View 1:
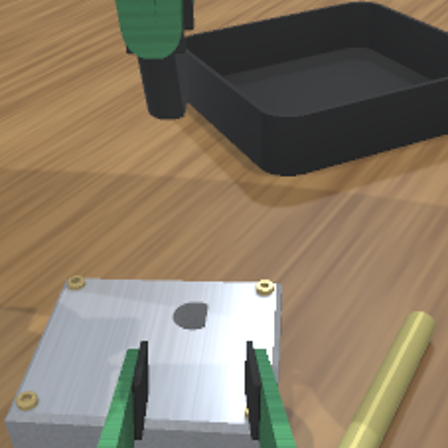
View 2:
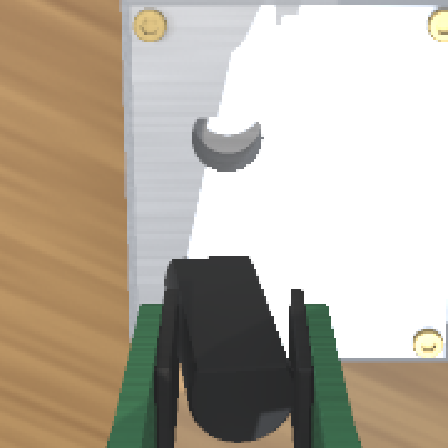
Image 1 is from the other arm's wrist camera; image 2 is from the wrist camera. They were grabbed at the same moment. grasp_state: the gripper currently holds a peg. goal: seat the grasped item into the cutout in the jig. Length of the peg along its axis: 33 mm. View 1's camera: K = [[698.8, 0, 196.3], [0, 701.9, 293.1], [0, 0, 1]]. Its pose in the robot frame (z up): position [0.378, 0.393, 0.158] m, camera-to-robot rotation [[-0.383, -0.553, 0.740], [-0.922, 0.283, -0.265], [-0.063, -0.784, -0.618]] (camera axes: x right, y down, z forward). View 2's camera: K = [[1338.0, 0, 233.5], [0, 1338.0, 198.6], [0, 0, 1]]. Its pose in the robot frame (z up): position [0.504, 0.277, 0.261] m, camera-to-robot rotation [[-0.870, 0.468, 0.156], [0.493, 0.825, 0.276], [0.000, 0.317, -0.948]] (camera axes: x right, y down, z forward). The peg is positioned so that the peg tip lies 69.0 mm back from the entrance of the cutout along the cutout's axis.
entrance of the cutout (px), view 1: (194, 315)
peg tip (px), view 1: (172, 106)
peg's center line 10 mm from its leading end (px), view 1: (166, 71)
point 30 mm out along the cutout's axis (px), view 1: (187, 236)
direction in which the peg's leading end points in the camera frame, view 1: [0.13, 0.70, 0.71]
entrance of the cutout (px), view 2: (227, 138)
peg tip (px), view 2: (210, 280)
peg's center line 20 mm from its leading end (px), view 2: (228, 344)
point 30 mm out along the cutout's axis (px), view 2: (226, 186)
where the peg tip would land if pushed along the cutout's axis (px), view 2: (216, 144)
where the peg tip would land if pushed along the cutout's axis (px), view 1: (190, 311)
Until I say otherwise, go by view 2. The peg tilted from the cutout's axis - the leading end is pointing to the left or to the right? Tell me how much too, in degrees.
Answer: 8° left
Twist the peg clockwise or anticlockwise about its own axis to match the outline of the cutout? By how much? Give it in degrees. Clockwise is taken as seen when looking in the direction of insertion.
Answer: 0°
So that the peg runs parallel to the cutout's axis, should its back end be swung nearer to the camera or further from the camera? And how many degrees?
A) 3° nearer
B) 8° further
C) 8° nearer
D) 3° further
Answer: A
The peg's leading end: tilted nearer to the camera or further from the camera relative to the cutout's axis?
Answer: nearer
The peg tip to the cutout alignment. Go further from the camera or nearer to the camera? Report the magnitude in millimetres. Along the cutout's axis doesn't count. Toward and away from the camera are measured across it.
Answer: 1.4 mm nearer
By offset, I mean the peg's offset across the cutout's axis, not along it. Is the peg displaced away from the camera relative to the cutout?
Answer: Yes
